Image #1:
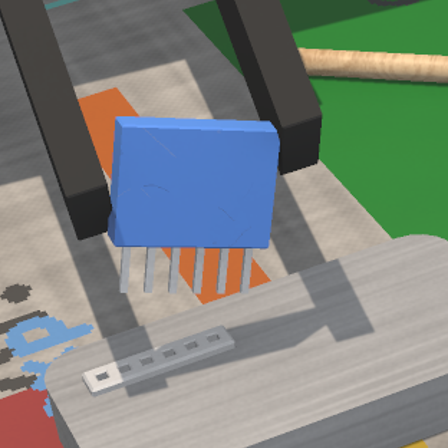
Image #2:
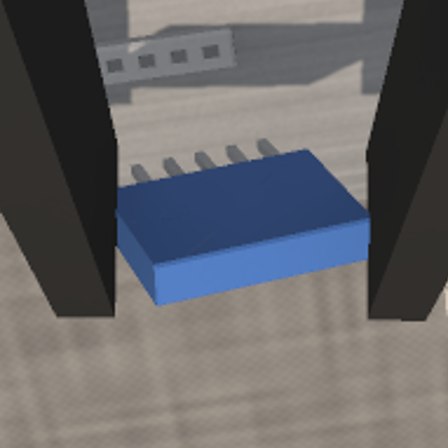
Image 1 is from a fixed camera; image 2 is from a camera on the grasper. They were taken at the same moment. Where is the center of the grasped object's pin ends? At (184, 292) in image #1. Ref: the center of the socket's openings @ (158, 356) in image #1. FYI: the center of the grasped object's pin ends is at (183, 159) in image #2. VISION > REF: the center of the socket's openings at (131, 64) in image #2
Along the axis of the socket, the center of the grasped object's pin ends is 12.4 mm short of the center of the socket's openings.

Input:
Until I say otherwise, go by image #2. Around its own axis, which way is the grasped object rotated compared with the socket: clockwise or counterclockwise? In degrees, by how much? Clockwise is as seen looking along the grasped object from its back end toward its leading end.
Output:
Clockwise, 7.0 degrees
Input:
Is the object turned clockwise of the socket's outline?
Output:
Yes.
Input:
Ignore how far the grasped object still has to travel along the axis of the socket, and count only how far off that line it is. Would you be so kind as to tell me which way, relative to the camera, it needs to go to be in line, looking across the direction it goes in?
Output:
Toward the camera
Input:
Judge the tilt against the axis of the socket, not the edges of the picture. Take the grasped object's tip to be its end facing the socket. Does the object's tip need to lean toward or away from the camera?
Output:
It needs to lean toward the camera.
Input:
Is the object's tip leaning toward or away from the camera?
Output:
It's leaning away from the camera.
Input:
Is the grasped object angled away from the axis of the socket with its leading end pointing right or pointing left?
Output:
Left
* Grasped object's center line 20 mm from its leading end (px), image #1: (196, 153)
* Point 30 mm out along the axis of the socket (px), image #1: (122, 181)
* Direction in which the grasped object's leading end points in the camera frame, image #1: [-0.12, 0.89, 0.44]
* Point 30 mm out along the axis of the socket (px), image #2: (139, 245)
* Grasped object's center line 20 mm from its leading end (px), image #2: (250, 243)
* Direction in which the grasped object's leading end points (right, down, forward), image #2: [-0.32, -0.49, 0.81]
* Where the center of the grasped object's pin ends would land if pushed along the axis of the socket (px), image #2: (178, 89)
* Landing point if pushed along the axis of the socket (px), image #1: (196, 361)
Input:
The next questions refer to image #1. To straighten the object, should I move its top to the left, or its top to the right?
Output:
Top to the left
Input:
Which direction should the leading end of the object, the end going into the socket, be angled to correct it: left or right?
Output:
right
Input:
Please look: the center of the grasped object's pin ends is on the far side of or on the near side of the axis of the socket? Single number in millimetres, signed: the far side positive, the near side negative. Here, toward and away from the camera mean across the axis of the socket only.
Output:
-3
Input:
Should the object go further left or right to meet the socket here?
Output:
left
